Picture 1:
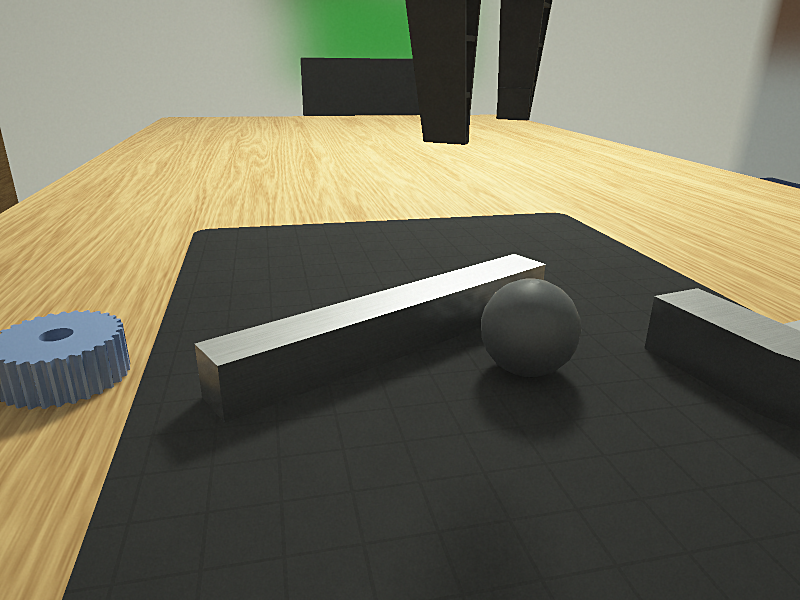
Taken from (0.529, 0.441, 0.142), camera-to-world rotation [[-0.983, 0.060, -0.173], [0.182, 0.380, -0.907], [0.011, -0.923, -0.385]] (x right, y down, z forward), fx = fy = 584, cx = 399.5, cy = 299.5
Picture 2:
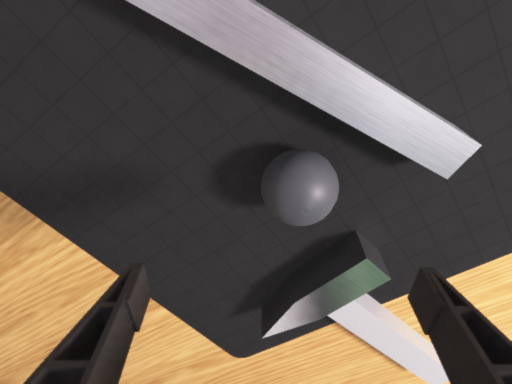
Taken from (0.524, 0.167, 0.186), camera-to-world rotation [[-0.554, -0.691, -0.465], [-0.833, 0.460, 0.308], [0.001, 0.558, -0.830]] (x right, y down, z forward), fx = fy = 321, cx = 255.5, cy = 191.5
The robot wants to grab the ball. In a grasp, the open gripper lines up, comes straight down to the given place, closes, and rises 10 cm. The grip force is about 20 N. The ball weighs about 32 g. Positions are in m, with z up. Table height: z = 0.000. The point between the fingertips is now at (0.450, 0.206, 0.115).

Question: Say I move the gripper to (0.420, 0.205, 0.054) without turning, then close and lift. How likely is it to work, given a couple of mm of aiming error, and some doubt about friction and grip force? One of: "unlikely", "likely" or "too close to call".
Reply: unlikely

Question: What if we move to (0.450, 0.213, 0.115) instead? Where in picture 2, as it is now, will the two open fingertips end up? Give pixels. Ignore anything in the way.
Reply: (134, 286) and (394, 289)
